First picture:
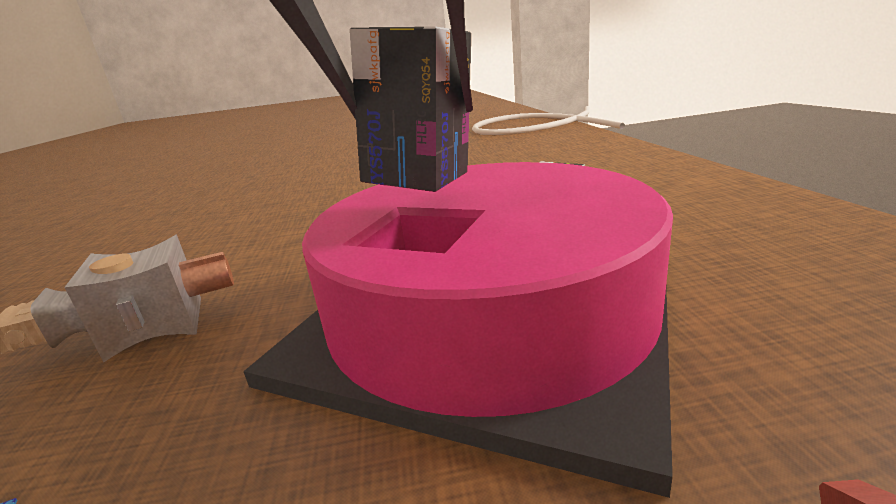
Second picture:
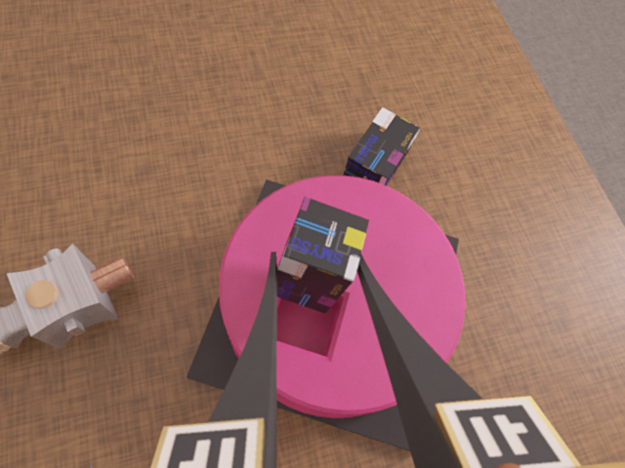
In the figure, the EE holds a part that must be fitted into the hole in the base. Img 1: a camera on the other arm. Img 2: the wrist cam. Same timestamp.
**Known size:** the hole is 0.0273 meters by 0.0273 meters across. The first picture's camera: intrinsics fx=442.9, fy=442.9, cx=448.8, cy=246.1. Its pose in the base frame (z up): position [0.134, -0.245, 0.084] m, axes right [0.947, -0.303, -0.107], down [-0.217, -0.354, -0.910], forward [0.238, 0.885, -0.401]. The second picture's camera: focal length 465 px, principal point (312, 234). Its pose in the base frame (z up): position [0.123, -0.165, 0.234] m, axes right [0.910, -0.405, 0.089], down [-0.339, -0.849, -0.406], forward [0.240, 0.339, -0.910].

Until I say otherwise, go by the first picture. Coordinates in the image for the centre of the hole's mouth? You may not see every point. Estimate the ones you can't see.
(417, 226)
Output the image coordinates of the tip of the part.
(416, 177)
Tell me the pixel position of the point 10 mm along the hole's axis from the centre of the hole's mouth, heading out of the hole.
(412, 193)
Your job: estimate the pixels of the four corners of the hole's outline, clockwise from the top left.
(351, 242), (399, 209), (477, 212), (440, 249)
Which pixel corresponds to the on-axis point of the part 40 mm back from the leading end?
(413, 32)
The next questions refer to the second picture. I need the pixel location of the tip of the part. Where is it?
(305, 277)
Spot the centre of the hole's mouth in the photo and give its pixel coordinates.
(305, 315)
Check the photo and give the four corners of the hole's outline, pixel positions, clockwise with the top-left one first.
(285, 276), (344, 295), (327, 356), (264, 336)
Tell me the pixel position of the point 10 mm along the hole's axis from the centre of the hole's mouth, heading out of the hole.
(307, 309)
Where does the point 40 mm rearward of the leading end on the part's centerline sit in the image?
(327, 237)
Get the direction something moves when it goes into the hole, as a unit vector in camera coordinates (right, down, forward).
[-0.09, 0.41, 0.91]
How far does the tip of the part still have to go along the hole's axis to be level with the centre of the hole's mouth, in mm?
11.0 mm
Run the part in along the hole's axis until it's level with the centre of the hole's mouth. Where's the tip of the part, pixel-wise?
(303, 285)
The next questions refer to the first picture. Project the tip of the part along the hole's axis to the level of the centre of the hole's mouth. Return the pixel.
(420, 211)
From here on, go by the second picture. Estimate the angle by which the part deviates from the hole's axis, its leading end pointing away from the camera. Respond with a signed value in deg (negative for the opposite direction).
-3
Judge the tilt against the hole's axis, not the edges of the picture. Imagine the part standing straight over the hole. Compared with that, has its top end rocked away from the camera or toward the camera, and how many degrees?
Away from the camera, 3 degrees.
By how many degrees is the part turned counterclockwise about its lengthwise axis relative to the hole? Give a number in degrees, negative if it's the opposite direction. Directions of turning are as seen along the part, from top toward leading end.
0
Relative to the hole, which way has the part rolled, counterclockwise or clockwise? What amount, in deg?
0°
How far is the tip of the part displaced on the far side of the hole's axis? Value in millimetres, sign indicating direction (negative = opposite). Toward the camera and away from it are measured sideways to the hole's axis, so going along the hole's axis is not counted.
12.6
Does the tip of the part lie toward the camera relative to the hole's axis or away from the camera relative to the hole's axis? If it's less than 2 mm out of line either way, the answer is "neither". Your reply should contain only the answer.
away
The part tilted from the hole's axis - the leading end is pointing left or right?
left
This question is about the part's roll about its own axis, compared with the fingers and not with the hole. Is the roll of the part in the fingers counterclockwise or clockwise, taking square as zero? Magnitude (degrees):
clockwise, 21°
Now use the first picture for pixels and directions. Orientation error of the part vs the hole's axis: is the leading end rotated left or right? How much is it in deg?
left, 7°
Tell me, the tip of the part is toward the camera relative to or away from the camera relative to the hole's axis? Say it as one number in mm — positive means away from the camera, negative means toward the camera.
13.2
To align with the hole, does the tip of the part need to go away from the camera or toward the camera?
toward
